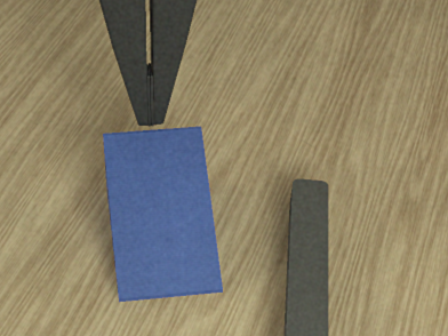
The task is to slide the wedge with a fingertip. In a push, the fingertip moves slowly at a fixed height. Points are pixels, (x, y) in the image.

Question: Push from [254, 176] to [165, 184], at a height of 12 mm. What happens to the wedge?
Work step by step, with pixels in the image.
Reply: In the image, it goes mostly left.
The center of mass is at [158, 204]. Projected to the push's height, it's at [158, 209].
The push's line passes above the center of mass.
Pushing left, above the center of mass, turns it counterclockwise.
Answer: It slides, and turns counterclockwise by about 30° (seen from above).
